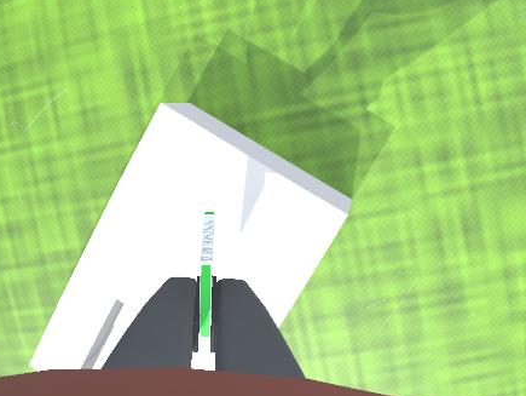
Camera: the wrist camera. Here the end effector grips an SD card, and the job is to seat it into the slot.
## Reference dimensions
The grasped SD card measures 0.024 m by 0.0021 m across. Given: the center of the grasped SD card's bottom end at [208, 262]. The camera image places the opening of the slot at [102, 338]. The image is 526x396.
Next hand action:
Swing the SD card's rear end 13° left and 7° toward the top of the picture, pivoting on its leading end. Roll it 27° clockwise, as seen from its rear end. Shift the SD card 33.5 mm left and 26.0 mm toward the bottom of the picture. Then slide it straight in.
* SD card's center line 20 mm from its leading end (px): [206, 298]
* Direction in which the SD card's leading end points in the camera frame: [-0.10, -0.18, 0.98]
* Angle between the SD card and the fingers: 0°
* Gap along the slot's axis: 13.4 mm
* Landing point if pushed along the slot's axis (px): [221, 249]
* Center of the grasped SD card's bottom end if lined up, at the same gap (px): [81, 355]
